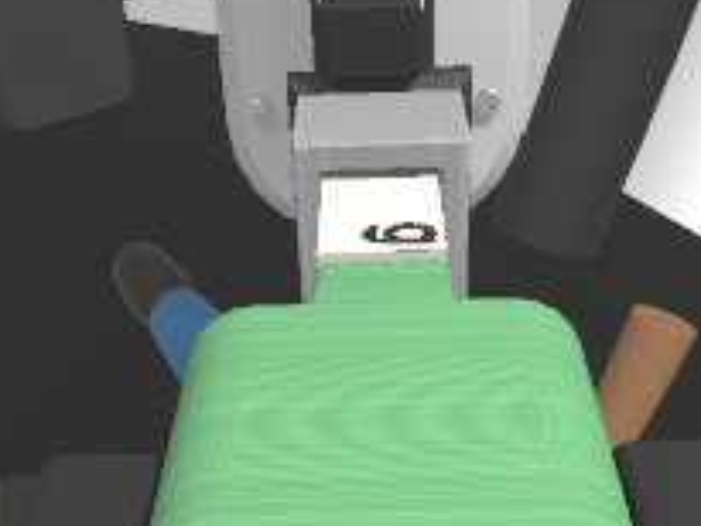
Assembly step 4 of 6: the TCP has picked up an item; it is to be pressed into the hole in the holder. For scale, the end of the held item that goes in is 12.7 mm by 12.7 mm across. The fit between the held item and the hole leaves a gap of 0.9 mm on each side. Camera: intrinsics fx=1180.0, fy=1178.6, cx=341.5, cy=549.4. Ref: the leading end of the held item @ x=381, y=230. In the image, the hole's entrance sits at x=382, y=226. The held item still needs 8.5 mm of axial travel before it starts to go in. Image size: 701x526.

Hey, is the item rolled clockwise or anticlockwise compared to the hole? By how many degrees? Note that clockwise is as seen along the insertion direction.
0°
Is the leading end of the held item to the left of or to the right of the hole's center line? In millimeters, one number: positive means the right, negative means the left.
-0.2
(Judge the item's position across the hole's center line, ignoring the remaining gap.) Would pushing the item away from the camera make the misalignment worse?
No
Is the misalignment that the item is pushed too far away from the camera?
No
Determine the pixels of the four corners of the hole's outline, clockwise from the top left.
x=319, y=170, x=442, y=166, x=441, y=279, x=326, y=283
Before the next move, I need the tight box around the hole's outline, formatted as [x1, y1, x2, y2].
[319, 166, 442, 283]
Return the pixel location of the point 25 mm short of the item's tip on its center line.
x=383, y=336
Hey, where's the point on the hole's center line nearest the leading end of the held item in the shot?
x=383, y=257
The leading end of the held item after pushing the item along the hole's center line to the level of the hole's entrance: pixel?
x=380, y=200
